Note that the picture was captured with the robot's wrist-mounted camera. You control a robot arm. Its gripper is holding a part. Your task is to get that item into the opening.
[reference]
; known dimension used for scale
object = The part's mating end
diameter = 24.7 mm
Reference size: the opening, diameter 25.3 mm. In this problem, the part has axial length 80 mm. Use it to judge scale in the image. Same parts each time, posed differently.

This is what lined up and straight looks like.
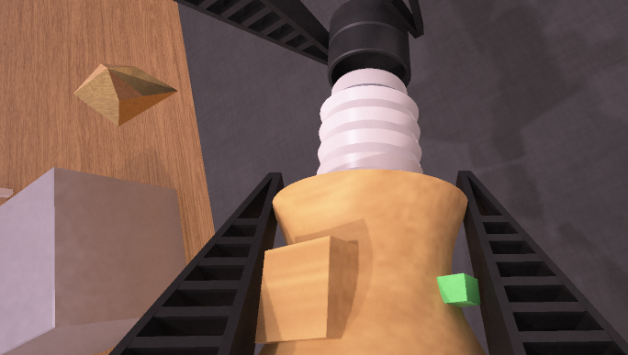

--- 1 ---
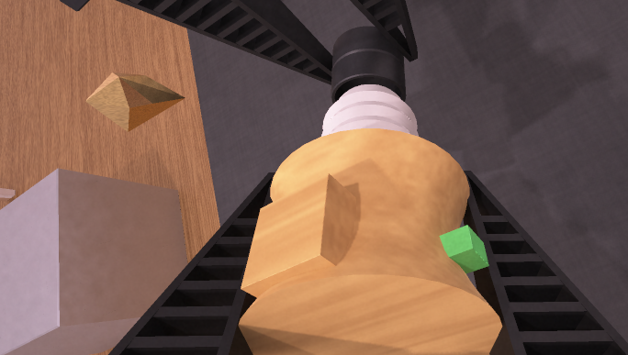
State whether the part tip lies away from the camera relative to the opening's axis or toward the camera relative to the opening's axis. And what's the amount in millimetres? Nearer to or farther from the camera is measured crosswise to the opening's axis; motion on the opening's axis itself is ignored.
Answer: Toward, 6 mm
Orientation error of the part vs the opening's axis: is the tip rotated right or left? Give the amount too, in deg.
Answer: 0°
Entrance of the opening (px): (368, 98)

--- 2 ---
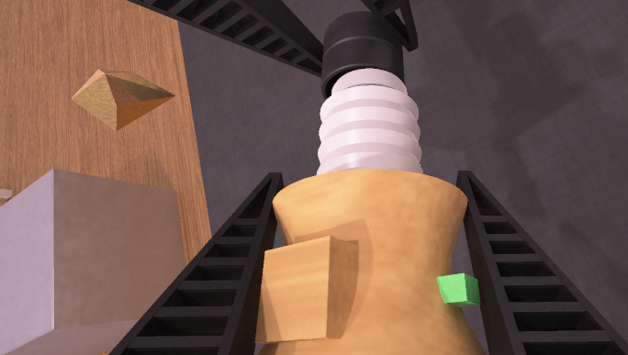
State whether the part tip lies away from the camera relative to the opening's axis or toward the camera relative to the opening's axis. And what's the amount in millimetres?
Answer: Toward, 2 mm
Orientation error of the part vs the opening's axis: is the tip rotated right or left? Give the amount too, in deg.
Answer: 0°
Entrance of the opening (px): (363, 92)

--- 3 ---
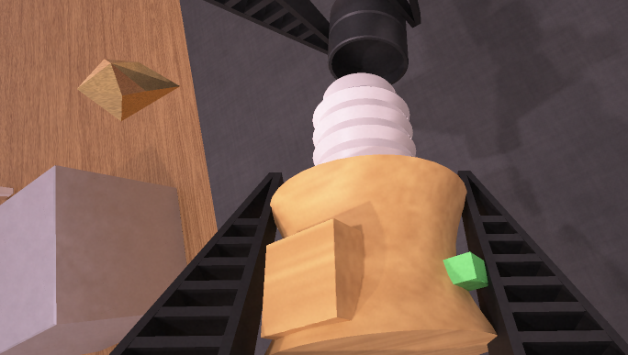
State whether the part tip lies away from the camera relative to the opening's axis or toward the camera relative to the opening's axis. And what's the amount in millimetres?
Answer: Away, 1 mm
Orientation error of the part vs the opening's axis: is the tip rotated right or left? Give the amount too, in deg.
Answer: Left, 4°
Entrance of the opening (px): (368, 65)

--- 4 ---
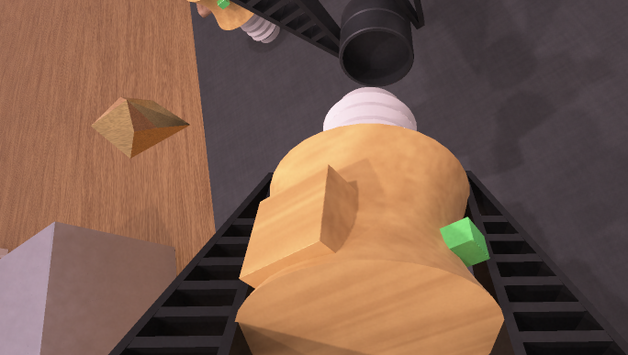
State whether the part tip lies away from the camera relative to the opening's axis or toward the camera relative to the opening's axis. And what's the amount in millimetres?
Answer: Away, 6 mm
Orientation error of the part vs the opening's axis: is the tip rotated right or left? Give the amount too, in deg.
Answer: 0°
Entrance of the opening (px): (376, 59)

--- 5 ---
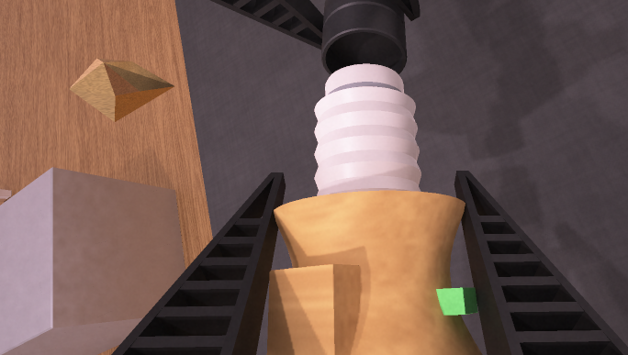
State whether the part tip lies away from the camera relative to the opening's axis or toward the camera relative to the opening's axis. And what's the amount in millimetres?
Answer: 0 mm
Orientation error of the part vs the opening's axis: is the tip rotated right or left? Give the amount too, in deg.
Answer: Left, 2°
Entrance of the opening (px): (364, 60)
